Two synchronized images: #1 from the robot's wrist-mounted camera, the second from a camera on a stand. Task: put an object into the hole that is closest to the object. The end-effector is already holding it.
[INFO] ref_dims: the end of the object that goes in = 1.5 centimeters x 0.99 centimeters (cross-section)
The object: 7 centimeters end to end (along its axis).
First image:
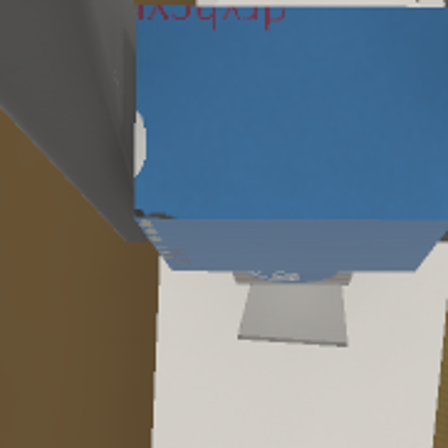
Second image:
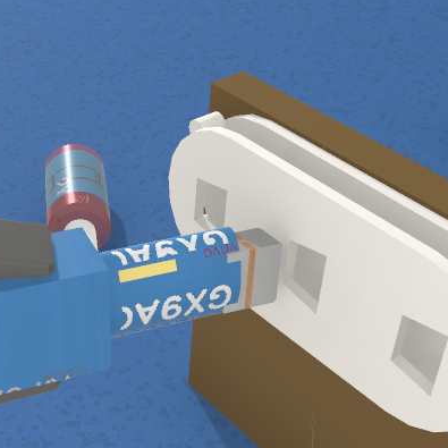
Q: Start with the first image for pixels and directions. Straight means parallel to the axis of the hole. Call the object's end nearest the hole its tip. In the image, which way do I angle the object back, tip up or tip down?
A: Tip up

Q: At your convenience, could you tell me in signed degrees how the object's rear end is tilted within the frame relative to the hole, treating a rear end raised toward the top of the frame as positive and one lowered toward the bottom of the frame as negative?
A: +16°

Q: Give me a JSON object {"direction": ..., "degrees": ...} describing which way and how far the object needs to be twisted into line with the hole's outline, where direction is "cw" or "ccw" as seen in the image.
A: {"direction": "cw", "degrees": 4}

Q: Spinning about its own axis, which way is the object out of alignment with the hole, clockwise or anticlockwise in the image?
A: It's out anticlockwise.

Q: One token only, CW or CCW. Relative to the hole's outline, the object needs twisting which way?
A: CW

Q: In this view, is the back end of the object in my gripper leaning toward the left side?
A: No

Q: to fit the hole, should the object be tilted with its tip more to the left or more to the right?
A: right

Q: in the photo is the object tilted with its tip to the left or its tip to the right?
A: left

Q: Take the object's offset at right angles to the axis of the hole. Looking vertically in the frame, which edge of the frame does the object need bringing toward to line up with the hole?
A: The bottom edge
